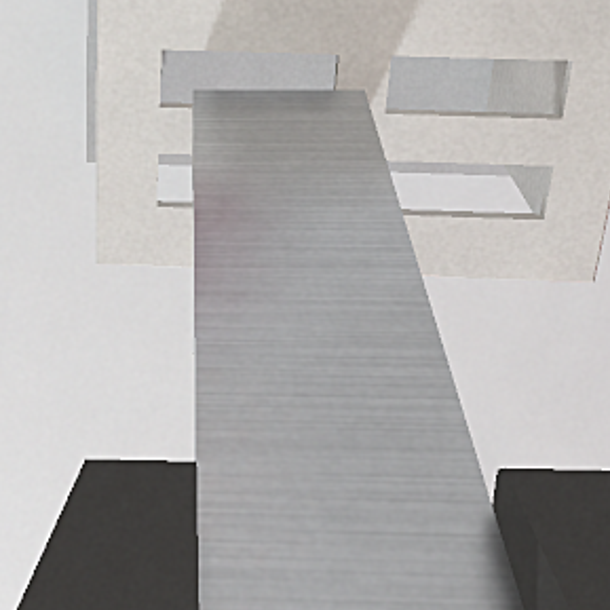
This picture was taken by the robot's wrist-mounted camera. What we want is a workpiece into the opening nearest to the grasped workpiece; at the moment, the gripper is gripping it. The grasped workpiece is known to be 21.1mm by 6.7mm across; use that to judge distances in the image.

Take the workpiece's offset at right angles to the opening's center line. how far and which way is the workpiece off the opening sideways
3 mm right
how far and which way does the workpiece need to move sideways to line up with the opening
3 mm left
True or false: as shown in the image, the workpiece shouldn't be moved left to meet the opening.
False
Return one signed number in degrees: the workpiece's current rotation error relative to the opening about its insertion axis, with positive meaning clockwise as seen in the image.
-2
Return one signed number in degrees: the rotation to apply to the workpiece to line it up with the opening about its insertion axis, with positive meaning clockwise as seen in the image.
2
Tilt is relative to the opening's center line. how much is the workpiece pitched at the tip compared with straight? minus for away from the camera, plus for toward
+5°
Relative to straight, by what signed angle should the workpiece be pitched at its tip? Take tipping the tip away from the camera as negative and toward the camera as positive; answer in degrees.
-5°
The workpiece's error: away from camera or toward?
Away from the camera.
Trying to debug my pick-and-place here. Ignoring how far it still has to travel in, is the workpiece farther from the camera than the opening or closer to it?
Farther
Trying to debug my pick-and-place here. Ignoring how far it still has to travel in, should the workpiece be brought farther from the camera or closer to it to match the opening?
Closer
